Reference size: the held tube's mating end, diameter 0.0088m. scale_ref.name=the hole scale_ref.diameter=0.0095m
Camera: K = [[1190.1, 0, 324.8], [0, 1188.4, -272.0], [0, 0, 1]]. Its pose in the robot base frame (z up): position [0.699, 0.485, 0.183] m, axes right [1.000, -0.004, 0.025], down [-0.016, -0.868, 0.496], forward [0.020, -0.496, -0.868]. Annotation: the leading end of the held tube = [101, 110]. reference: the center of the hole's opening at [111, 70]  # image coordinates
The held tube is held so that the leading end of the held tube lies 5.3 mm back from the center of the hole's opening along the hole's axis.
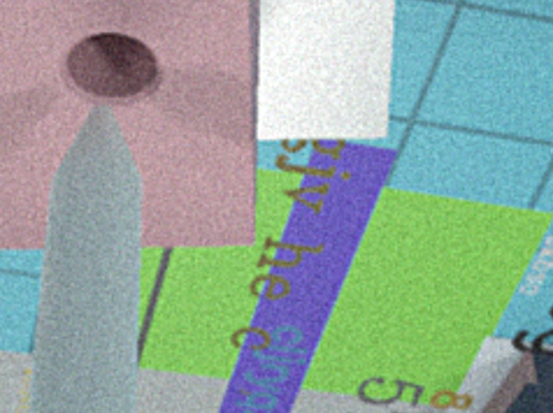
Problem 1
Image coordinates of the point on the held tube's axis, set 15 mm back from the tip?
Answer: [92, 258]
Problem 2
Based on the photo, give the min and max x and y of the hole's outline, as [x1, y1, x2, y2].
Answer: [65, 37, 156, 102]
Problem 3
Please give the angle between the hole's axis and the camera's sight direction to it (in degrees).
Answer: 46
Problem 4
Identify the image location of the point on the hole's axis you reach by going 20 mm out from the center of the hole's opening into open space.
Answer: [82, 236]
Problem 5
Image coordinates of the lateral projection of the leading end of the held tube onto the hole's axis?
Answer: [104, 109]
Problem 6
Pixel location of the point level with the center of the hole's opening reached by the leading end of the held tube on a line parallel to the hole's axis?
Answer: [108, 71]
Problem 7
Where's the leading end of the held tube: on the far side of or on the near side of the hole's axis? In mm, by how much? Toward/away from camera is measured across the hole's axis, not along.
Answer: 0 mm
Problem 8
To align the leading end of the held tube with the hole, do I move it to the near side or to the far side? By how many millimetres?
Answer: 0 mm
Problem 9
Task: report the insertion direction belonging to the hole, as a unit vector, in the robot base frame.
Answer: [0.00, 0.00, -1.00]
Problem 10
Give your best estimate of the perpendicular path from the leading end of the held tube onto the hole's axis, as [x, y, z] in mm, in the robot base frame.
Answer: [0.3, 0.1, 0.0]
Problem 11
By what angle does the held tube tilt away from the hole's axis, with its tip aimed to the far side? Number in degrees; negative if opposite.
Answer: -11
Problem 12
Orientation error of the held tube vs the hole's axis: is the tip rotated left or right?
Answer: Left
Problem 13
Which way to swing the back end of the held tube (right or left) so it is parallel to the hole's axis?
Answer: Left
